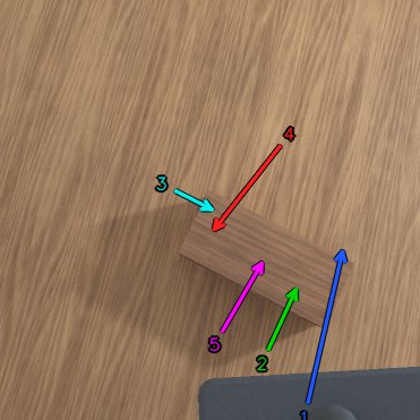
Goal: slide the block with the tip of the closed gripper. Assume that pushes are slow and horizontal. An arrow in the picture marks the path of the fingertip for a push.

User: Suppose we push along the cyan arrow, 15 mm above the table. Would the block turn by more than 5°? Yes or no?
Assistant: No
